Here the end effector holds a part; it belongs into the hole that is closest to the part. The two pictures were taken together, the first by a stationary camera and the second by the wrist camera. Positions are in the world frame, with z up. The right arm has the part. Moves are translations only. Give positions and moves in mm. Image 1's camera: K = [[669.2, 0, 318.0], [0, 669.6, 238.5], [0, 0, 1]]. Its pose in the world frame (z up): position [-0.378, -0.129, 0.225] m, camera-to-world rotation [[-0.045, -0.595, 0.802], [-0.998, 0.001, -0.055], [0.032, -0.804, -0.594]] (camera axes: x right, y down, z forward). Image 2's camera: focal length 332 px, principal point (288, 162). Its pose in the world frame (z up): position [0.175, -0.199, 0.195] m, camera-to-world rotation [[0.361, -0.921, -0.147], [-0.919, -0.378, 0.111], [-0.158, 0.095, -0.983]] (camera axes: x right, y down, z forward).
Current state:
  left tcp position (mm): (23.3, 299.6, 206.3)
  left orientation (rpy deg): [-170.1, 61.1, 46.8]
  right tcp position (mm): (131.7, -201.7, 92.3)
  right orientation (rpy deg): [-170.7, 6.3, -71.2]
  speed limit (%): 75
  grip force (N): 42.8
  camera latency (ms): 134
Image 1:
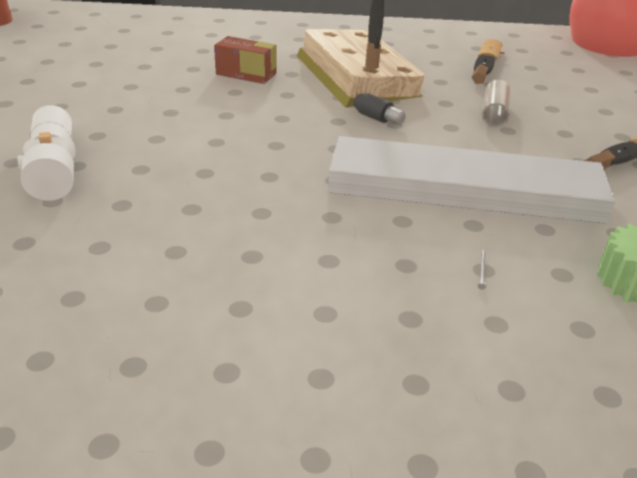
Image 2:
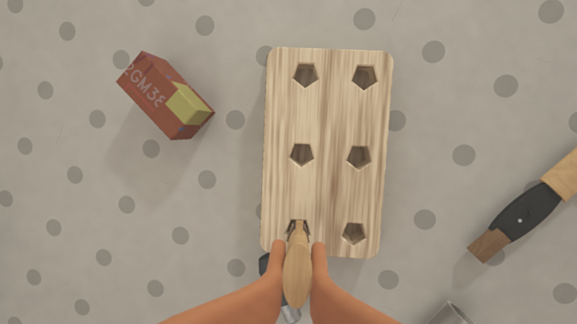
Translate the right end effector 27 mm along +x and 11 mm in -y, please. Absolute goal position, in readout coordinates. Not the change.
(158.7, -212.7, 92.3)
